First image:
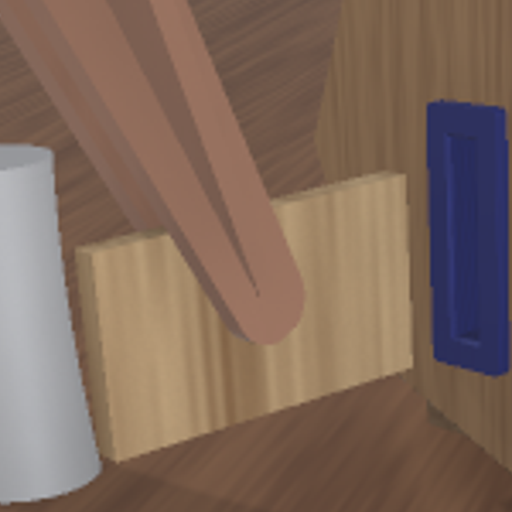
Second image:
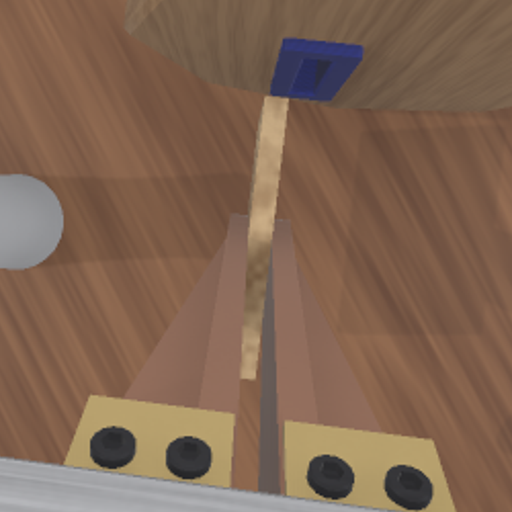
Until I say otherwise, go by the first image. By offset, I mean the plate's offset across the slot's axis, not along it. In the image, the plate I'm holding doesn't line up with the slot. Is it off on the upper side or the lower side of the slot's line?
lower
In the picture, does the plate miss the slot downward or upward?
It misses downward in the picture.
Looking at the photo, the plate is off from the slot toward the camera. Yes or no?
No
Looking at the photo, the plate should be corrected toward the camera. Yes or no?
Yes
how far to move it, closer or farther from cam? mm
closer, 7.9 mm
